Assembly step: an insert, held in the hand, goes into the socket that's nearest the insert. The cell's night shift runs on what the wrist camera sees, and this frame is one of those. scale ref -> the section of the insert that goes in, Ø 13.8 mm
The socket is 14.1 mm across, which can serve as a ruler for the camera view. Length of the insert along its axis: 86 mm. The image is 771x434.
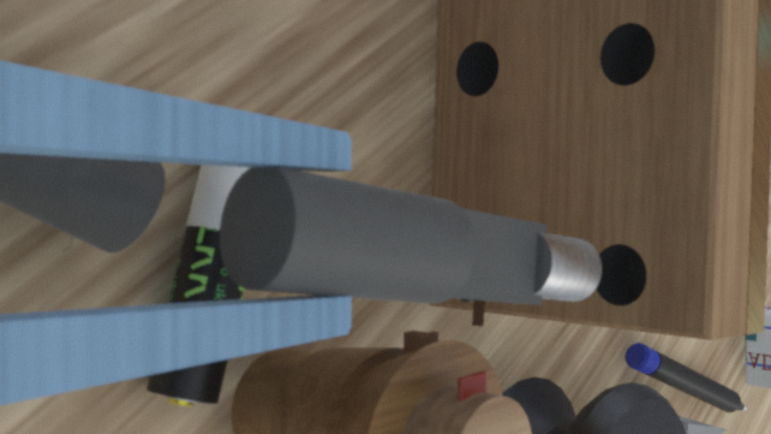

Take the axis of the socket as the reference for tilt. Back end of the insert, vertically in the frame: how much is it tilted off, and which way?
6°, up
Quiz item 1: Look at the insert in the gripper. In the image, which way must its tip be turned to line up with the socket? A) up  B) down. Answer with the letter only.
A
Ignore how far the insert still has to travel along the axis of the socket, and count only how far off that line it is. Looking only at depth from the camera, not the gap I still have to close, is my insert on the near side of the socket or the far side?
It's on the far side.
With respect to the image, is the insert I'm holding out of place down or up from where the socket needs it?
up
